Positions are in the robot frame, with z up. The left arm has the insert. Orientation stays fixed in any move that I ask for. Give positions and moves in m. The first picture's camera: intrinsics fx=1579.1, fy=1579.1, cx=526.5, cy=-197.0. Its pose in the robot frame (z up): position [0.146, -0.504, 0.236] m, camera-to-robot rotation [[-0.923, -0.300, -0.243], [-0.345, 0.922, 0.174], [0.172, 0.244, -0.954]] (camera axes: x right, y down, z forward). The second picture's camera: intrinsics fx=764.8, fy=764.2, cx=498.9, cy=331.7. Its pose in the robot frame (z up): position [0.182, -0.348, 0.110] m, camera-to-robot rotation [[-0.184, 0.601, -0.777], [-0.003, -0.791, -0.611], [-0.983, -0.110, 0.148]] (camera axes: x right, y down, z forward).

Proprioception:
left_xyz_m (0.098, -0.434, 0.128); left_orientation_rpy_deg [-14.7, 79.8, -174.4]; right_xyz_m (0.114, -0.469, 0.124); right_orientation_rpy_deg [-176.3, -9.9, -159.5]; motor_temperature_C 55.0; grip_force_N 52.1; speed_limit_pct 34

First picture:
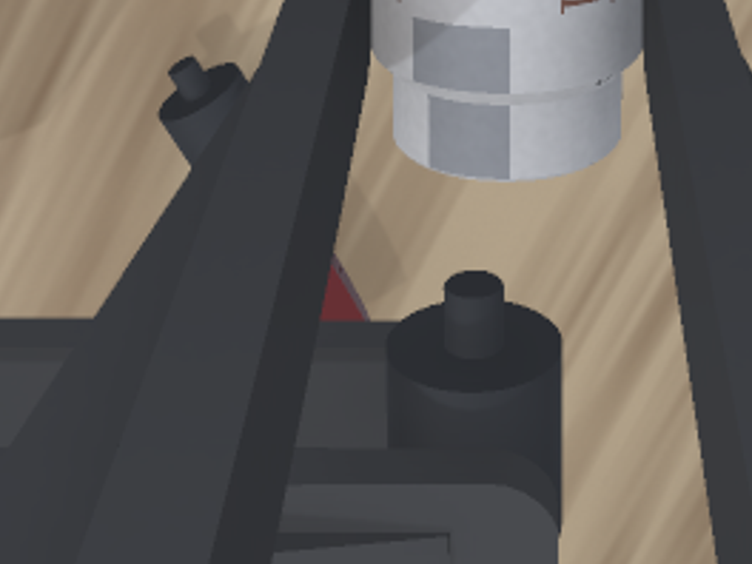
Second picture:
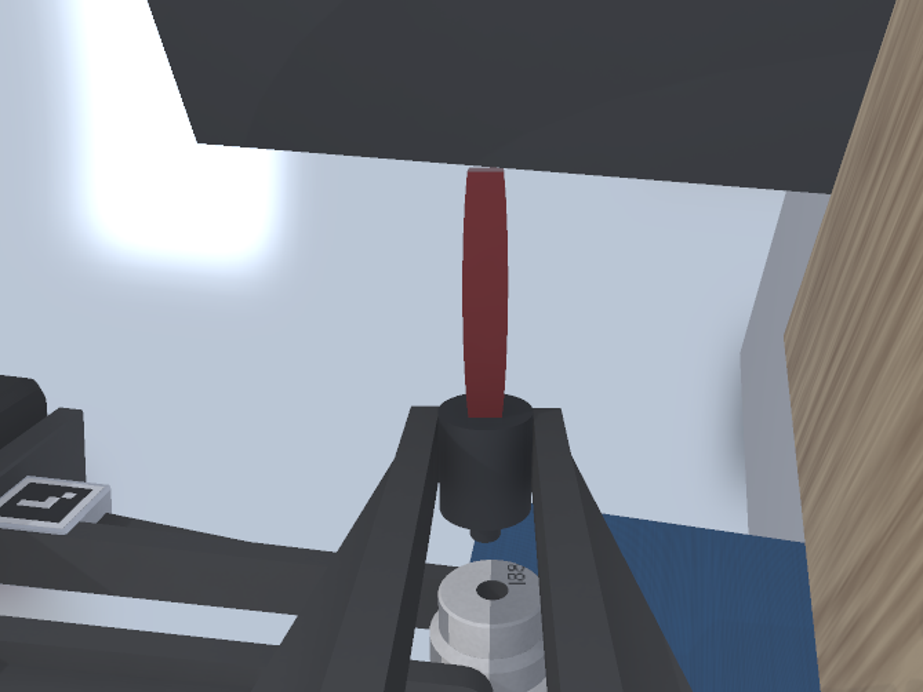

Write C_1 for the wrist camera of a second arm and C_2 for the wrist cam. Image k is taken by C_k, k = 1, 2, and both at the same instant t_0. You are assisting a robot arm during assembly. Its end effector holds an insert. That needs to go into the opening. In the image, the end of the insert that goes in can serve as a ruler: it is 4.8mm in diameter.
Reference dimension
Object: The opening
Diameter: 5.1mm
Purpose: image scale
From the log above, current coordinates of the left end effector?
(0.098, -0.434, 0.128)

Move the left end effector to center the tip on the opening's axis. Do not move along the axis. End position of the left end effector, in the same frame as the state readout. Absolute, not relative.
(0.095, -0.435, 0.127)
